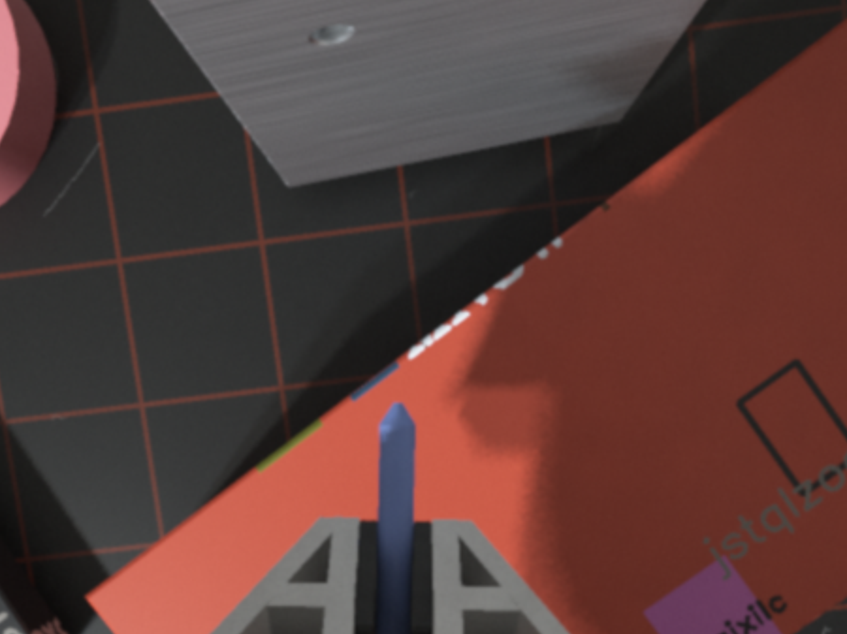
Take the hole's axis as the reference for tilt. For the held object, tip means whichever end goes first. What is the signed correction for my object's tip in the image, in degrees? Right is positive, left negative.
-11.8°
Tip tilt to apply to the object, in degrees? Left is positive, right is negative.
+11.8°
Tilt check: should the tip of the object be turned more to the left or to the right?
left
